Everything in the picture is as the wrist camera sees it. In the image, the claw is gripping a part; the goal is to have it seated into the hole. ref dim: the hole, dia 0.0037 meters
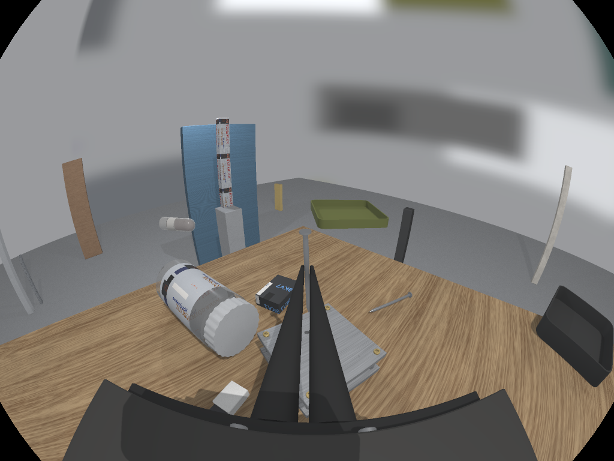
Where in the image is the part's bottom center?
[308, 312]
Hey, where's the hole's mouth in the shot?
[306, 332]
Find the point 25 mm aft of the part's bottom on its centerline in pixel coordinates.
[307, 283]
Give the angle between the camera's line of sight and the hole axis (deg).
40
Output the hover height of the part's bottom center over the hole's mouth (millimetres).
24
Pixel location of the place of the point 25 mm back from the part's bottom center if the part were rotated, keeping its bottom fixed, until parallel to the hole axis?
[309, 284]
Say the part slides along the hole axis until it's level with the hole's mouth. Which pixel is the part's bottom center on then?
[308, 333]
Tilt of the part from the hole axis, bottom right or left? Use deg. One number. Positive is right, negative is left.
3
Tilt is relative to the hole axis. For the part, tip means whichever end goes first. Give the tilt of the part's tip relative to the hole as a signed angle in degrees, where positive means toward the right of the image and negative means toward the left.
+3°
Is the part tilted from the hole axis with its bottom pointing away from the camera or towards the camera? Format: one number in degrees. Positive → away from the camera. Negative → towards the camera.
0
